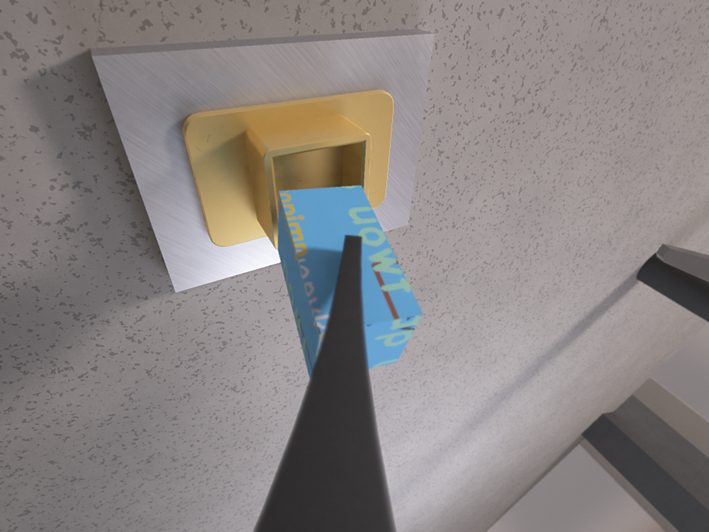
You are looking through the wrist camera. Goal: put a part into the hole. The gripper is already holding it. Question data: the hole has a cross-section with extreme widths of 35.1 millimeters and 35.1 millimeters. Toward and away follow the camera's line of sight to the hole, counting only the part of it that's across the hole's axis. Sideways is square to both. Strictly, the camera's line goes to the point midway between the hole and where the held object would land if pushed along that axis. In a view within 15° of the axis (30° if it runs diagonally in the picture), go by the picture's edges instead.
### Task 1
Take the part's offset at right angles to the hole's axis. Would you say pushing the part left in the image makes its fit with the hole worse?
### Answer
Yes
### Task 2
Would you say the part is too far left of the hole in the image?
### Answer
Yes
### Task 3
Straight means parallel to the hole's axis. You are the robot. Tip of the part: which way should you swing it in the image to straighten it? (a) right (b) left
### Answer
b
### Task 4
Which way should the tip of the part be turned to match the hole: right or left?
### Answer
Left
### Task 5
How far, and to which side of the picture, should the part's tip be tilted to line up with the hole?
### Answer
15° to the left
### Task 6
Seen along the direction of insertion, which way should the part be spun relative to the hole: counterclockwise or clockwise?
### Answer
It should be spun counterclockwise.
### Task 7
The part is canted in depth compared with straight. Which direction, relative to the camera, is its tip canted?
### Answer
Toward the camera
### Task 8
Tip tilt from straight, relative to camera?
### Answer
4° toward the camera.
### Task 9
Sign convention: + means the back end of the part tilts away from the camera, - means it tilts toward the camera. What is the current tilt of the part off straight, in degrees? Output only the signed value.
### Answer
+4
